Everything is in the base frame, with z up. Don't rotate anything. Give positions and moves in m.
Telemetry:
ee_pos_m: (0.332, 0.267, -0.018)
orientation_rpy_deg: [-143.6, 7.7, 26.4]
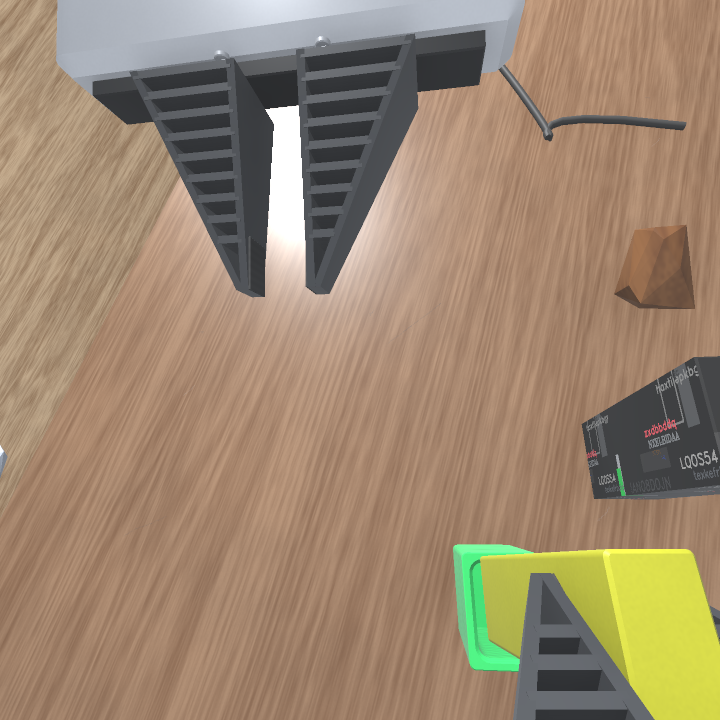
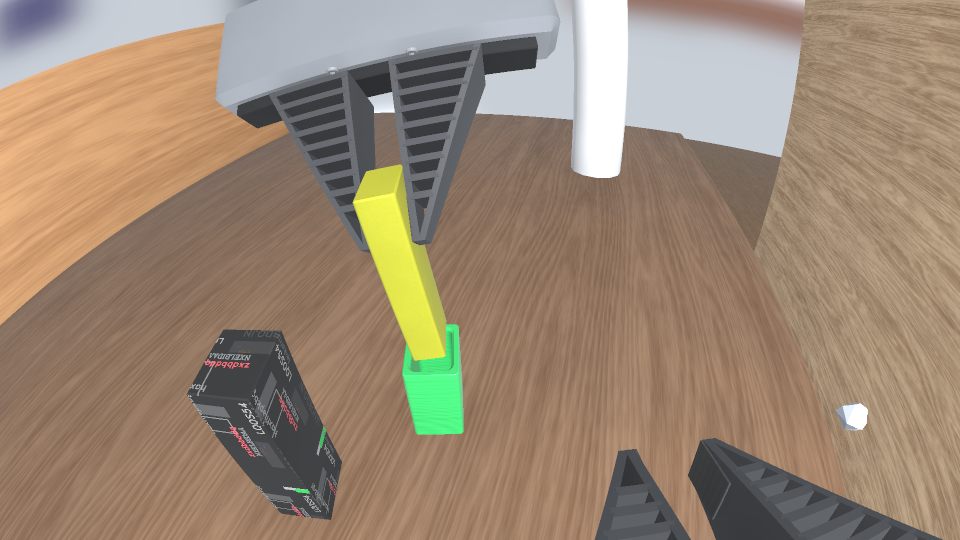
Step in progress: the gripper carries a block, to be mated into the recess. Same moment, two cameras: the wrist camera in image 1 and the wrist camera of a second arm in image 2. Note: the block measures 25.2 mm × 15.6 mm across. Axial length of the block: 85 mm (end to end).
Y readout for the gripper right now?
0.267 m
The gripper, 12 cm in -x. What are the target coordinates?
(0.212, 0.267, -0.018)
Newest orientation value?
[-143.6, 7.7, 26.4]
